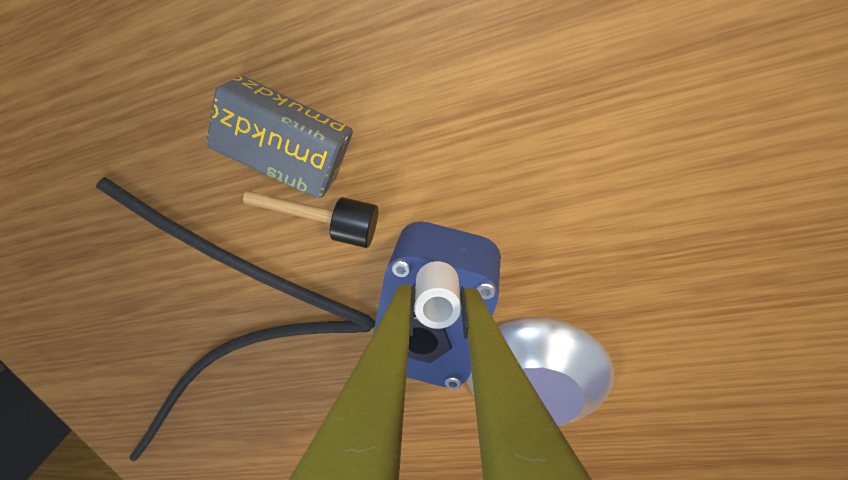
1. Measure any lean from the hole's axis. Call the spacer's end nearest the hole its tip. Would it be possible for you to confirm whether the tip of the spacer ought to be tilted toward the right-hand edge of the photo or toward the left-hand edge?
It ought to be tilted toward the right-hand edge.
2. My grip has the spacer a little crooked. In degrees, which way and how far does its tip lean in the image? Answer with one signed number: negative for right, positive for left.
7°
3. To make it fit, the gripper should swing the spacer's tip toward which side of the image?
Right
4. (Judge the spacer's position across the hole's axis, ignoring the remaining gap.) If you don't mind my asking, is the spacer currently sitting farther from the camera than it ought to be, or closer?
closer
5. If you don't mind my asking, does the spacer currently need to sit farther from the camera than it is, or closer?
farther
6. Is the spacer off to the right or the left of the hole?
It's off to the right.
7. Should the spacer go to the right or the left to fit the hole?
It should go to the left.
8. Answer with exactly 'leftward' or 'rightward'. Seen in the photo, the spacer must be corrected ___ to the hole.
leftward
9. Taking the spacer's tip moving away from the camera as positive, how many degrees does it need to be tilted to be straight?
-11°
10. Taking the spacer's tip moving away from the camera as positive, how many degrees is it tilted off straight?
11°
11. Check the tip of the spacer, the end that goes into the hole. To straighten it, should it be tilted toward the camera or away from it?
Toward the camera
